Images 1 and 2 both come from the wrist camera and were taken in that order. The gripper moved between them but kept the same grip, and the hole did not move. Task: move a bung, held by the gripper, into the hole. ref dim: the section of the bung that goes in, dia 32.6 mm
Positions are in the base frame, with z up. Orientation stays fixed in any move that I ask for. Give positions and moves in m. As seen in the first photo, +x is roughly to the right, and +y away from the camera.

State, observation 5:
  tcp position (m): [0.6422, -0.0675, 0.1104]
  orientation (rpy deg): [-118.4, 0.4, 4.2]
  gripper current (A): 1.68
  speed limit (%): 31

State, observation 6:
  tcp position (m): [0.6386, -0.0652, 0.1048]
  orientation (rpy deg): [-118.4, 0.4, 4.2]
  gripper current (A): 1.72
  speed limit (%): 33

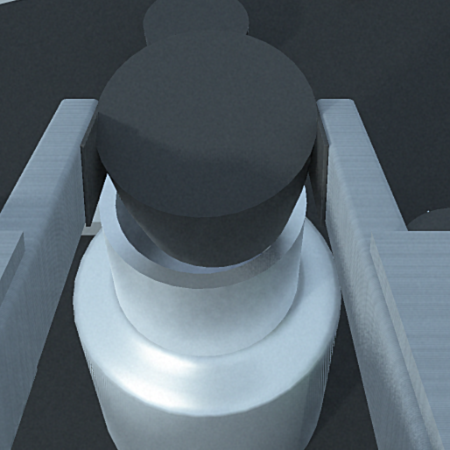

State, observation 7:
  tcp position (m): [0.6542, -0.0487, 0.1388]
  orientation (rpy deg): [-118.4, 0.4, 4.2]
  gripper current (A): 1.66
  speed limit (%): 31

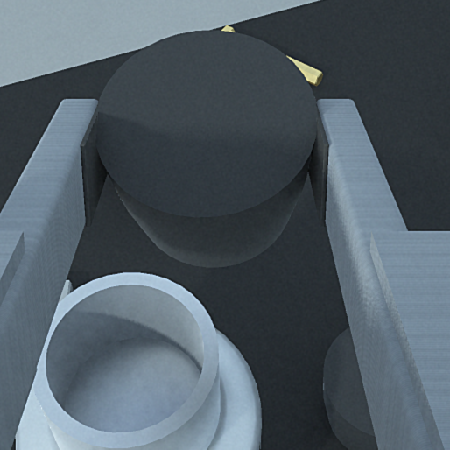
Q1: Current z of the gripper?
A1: 0.1388

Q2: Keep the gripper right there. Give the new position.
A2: [0.6542, -0.0487, 0.1388]

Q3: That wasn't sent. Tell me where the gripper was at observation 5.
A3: [0.6422, -0.0675, 0.1104]
